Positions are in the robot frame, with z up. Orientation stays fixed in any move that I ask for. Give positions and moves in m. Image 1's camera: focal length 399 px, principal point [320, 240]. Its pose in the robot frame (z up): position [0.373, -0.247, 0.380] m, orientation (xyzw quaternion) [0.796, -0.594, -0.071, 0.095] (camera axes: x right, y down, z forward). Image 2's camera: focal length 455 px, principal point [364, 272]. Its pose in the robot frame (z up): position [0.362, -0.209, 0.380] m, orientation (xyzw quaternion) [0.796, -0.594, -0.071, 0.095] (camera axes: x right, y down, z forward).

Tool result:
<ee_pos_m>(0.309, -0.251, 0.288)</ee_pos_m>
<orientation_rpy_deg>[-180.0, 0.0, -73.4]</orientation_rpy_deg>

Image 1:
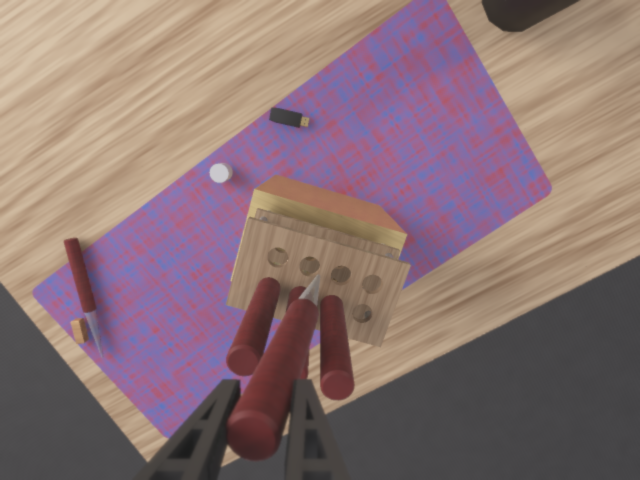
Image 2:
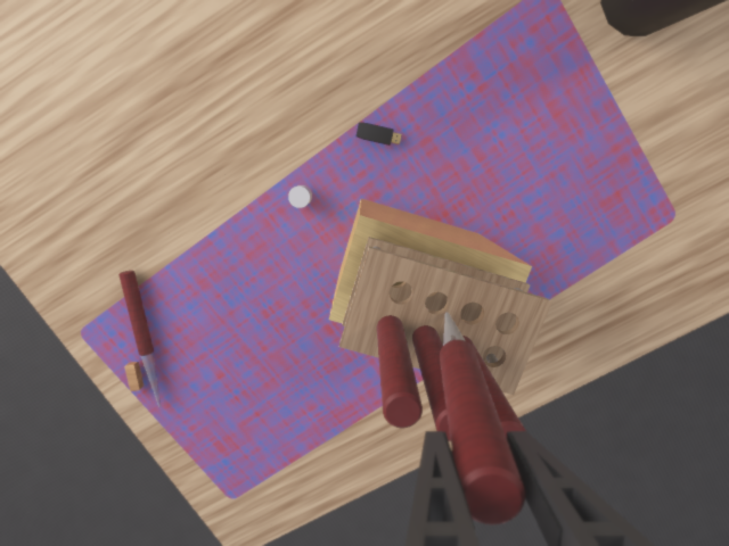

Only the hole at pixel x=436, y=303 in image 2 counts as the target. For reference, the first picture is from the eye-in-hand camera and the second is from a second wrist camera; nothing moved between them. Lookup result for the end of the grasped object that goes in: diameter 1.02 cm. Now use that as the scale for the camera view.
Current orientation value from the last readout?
[-180.0, 0.0, -73.4]
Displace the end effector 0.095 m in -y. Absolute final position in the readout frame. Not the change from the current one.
(0.309, -0.346, 0.288)
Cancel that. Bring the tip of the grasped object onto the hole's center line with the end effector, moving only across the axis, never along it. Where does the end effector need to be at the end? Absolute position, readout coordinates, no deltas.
(0.312, -0.245, 0.288)
